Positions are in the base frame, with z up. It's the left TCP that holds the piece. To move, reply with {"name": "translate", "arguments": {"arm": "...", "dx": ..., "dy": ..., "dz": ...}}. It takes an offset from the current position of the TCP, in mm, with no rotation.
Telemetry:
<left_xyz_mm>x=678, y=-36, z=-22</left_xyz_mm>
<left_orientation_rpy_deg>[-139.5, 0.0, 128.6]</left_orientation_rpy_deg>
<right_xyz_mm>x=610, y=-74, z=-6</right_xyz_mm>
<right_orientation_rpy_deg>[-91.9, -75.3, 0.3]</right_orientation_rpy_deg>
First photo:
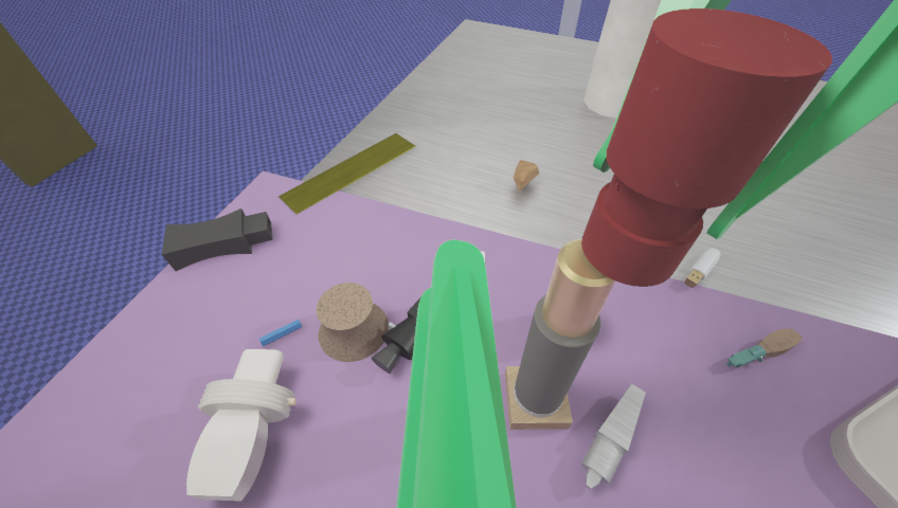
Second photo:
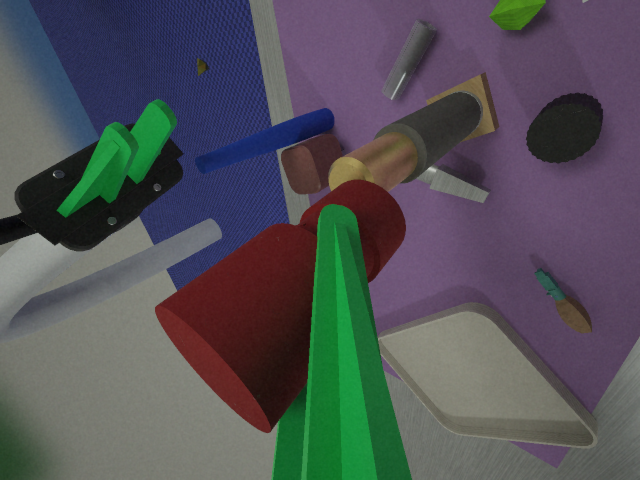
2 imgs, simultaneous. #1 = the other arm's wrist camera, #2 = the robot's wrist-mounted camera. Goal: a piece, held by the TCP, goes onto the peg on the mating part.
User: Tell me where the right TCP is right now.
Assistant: x=610, y=-74, z=-6
